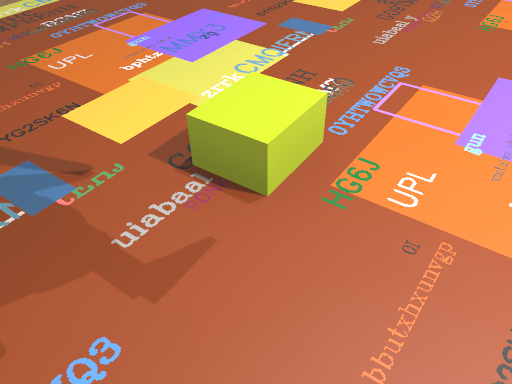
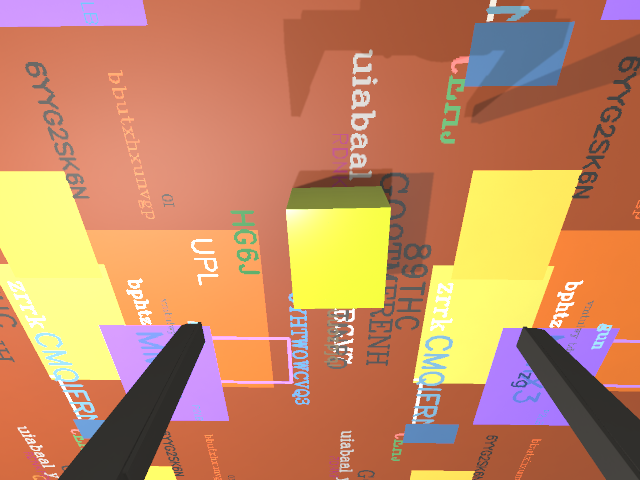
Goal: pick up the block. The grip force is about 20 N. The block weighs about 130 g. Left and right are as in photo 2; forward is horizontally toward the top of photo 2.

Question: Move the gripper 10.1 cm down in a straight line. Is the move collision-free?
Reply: Yes
